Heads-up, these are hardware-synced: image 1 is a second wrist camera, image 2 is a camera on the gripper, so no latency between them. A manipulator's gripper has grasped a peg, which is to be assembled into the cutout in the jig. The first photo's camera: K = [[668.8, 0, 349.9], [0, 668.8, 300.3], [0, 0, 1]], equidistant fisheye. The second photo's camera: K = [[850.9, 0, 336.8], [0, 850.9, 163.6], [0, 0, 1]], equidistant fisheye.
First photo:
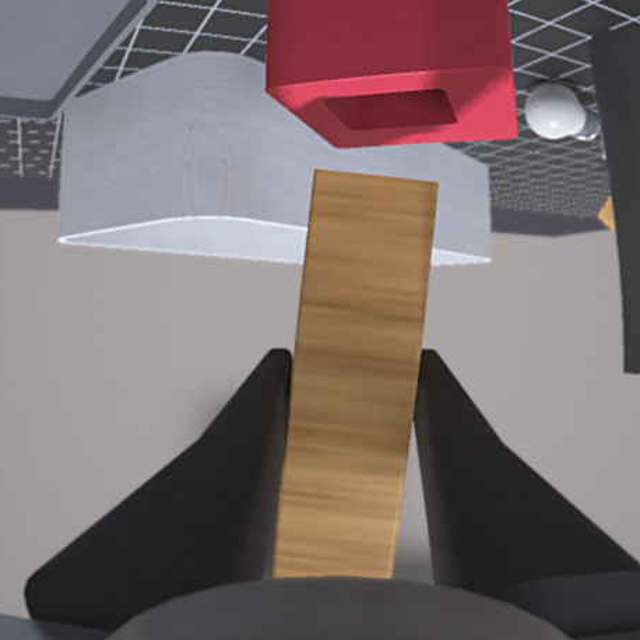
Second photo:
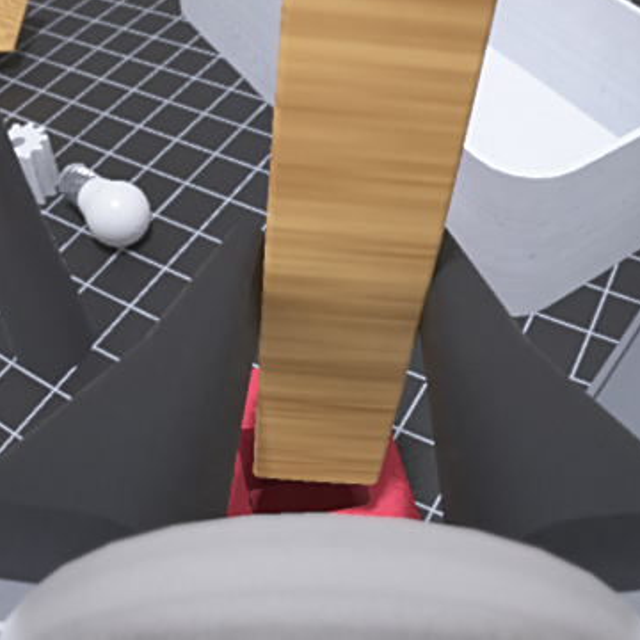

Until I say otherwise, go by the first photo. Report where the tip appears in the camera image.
[375, 185]
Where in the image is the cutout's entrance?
[393, 111]
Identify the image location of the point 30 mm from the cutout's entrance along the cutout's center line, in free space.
[396, 252]
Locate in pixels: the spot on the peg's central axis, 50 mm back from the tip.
[348, 426]
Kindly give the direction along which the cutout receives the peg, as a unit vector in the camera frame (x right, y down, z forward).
[-0.01, -1.00, 0.02]
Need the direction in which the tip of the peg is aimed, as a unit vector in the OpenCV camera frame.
[0.11, -0.99, -0.01]
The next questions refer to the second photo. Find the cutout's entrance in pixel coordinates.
[301, 466]
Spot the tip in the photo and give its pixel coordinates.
[317, 430]
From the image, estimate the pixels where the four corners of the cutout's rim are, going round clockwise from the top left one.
[234, 430], [343, 408], [372, 503], [254, 528]
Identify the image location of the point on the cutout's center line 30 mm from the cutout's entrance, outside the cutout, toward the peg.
[292, 388]
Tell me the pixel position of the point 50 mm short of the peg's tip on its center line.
[343, 252]
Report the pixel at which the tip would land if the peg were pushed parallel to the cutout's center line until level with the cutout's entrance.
[320, 468]
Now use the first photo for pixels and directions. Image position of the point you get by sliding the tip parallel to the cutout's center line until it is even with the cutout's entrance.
[373, 110]
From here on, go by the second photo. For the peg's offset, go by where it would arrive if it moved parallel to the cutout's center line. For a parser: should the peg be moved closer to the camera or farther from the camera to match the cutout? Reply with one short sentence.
It should be moved farther from the camera.
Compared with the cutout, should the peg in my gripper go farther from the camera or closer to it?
It should go farther from the camera.
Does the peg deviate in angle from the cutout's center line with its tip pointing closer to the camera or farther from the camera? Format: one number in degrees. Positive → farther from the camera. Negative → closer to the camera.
-1
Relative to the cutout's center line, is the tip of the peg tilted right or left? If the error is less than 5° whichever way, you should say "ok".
left
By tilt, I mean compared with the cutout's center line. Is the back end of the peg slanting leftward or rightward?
It slants rightward.
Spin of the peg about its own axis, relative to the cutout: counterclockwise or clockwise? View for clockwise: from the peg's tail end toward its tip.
clockwise
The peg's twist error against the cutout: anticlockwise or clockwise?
The twist error is clockwise.
